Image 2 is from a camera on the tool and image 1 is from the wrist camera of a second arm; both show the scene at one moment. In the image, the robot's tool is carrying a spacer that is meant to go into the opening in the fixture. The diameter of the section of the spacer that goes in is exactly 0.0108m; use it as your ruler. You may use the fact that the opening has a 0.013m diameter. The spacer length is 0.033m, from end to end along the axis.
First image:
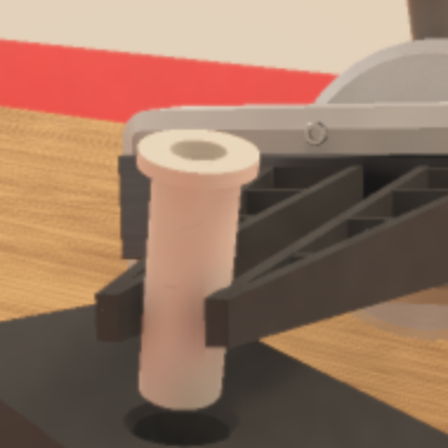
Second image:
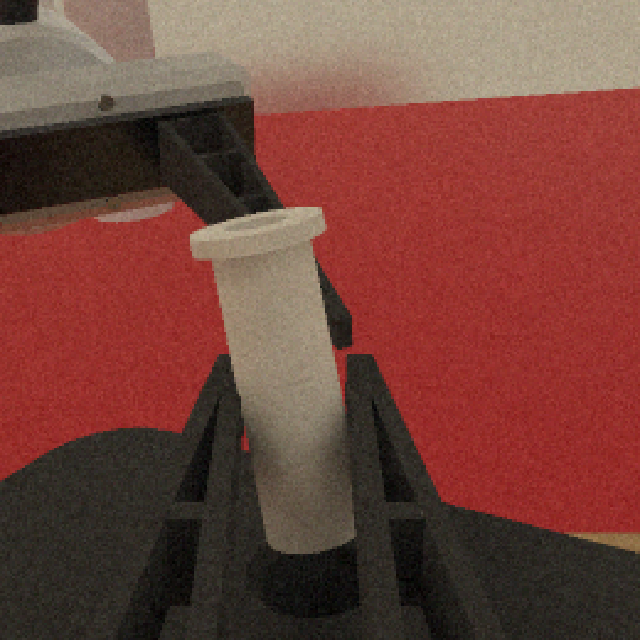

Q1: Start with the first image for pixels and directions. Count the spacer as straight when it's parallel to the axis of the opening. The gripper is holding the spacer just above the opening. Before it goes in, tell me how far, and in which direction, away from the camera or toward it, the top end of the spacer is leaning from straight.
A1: 8 degrees, toward the camera

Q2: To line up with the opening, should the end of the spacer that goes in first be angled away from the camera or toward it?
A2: toward

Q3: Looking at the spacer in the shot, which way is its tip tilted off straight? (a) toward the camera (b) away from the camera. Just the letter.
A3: b

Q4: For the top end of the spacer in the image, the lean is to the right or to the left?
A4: right
